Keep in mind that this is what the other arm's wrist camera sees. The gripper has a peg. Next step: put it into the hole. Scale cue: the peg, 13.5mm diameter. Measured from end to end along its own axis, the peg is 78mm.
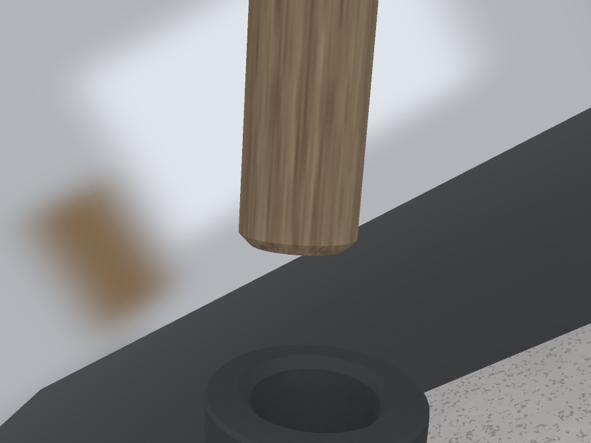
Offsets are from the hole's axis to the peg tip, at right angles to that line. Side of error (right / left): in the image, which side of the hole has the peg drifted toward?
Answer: Left
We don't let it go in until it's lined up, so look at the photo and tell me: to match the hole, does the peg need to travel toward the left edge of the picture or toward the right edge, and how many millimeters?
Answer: Toward the right edge, 3.1 mm
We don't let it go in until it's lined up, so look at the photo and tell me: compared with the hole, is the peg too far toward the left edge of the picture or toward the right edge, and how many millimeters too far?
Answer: Toward the left edge, 3.1 mm
